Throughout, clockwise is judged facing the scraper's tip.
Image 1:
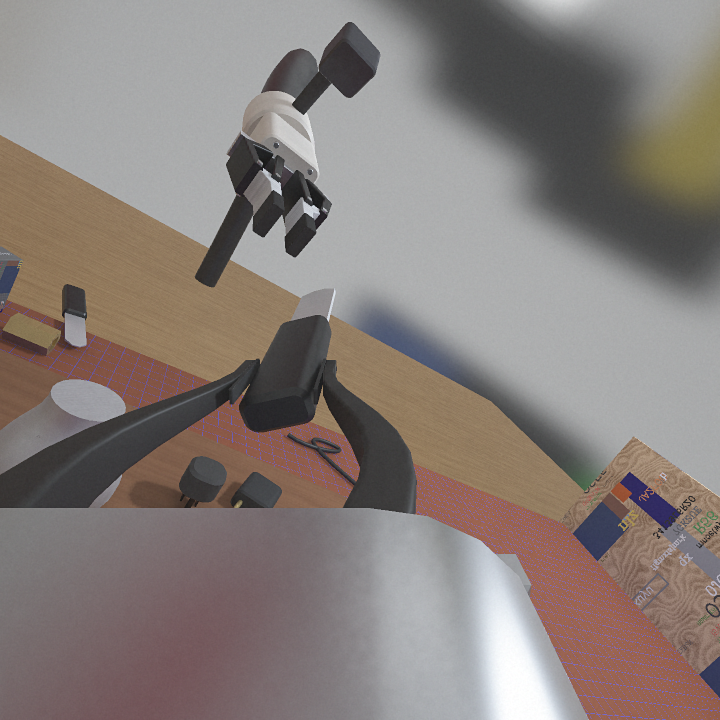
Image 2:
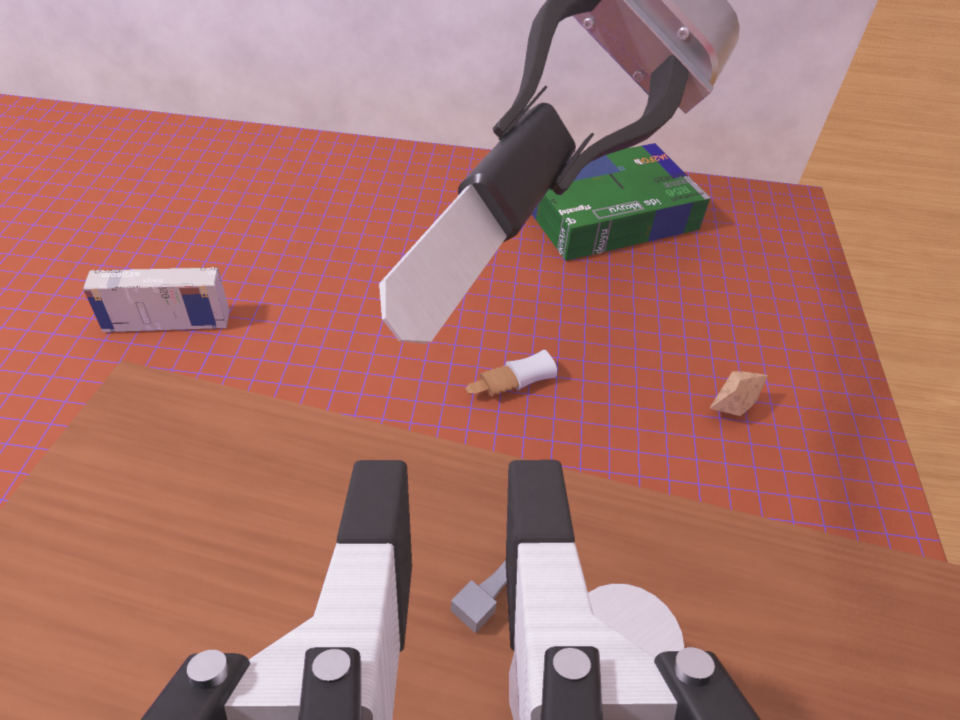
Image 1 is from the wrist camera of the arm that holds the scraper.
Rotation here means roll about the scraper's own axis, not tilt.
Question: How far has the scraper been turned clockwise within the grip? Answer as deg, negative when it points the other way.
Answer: 14
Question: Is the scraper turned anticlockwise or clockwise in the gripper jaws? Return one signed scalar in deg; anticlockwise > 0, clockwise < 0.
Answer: -14
